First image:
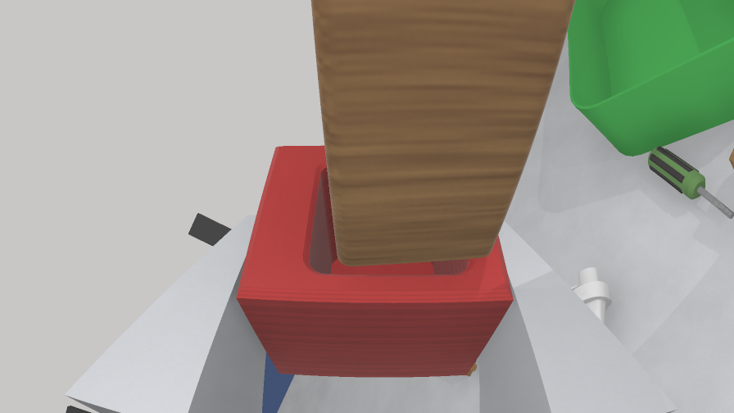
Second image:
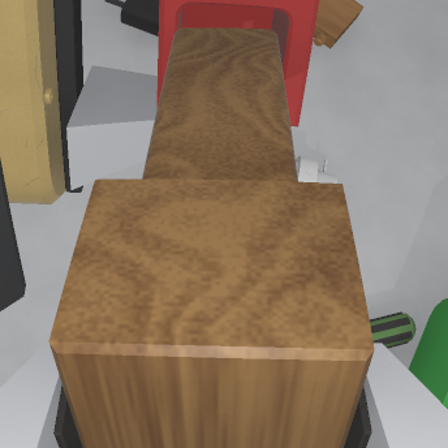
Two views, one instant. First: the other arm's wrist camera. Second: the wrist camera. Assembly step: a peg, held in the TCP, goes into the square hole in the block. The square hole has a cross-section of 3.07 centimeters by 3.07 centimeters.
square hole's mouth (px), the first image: (388, 209)
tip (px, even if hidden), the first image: (408, 205)
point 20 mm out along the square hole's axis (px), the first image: (392, 130)
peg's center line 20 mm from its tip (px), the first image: (416, 125)
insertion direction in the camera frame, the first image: [0.00, 0.68, 0.73]
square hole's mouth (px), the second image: (231, 56)
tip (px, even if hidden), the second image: (225, 72)
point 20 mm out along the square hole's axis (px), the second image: (233, 87)
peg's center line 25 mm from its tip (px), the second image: (224, 113)
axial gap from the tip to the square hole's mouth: 2.6 mm
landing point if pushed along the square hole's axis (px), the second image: (225, 68)
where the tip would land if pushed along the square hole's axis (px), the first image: (407, 214)
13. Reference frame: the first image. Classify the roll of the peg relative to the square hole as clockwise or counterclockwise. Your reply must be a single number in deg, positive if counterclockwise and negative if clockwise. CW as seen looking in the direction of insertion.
4.2
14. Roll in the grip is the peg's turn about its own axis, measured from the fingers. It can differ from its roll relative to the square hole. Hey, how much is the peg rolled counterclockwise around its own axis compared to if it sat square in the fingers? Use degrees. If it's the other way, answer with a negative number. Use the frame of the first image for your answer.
0.0
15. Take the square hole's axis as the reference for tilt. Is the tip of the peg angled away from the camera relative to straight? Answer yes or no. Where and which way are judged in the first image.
yes
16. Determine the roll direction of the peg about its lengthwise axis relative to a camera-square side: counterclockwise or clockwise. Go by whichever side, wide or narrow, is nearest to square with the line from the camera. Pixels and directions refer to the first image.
counterclockwise
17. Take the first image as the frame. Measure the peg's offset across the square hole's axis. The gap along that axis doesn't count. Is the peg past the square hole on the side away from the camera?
No
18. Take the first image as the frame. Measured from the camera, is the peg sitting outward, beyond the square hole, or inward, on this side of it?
Inward
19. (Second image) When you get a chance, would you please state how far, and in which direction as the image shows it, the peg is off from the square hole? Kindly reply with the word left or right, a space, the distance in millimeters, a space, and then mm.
left 1.9 mm
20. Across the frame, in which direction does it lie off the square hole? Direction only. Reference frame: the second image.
left
